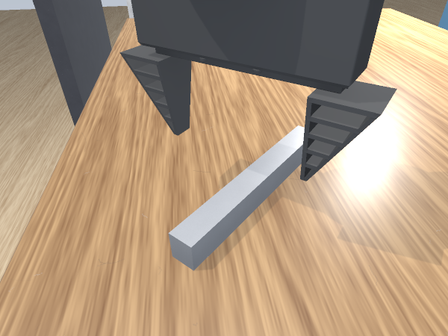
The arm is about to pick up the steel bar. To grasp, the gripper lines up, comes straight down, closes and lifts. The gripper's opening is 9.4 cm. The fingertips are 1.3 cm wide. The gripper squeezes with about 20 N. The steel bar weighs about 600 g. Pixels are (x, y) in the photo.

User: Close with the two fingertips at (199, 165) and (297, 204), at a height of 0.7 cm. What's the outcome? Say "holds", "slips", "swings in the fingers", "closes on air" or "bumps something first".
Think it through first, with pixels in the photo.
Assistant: Way in: clear.
The fingers overlap it by 1.6 cm from their tips.
Width at the pads: 1.9 cm
Once gripped, the pads press on it head-on.
Weight: about 600 g
Center of mass: (256, 183), 0.0 cm horizontally from the middle of where it's gripped
The pads can hold that.
Answer: holds
